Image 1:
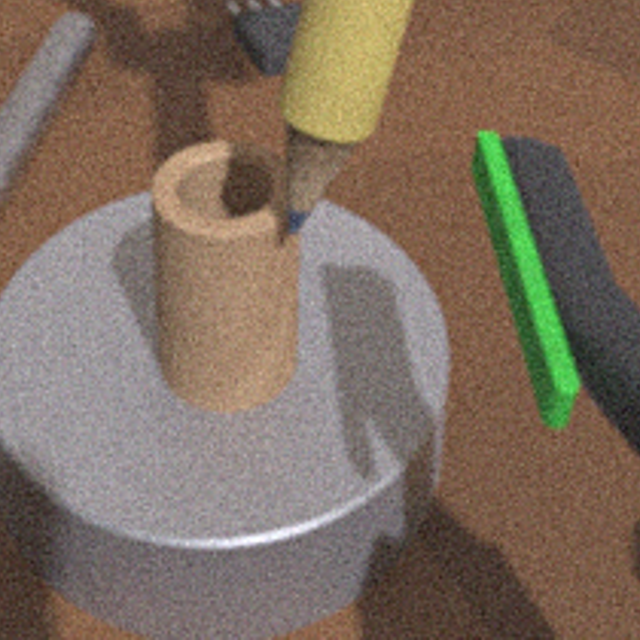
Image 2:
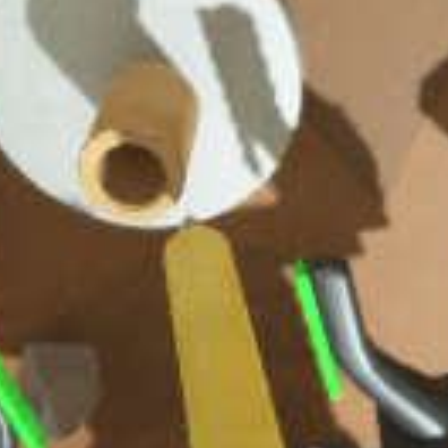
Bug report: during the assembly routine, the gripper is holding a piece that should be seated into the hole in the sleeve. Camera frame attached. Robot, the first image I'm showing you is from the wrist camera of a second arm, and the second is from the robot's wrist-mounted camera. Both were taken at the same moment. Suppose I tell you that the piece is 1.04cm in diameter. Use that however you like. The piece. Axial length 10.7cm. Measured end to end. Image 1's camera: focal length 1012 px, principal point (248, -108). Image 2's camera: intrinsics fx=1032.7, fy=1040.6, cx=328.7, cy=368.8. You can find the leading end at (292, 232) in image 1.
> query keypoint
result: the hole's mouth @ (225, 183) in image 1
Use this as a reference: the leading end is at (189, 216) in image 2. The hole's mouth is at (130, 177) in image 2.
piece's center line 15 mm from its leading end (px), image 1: (326, 112)
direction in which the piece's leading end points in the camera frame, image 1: [-0.22, 0.93, 0.30]
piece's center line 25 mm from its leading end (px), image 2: (204, 287)
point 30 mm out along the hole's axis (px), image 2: (97, 281)
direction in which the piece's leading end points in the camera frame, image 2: [-0.20, -0.54, 0.82]
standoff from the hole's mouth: 0.0003 m
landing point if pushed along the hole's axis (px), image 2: (189, 215)
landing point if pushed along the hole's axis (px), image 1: (292, 234)

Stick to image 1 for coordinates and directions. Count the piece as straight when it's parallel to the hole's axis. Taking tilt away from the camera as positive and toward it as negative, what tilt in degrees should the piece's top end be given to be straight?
-3°

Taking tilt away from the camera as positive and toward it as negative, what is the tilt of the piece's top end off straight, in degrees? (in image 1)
+3°

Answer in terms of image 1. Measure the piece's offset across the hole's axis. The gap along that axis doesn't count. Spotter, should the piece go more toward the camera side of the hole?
No

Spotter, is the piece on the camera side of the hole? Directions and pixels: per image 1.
Yes

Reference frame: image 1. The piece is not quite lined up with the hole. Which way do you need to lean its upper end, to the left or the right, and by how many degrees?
To the left, 13°

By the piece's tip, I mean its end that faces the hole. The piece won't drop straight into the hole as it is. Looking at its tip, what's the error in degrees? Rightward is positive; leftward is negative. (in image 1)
-13°
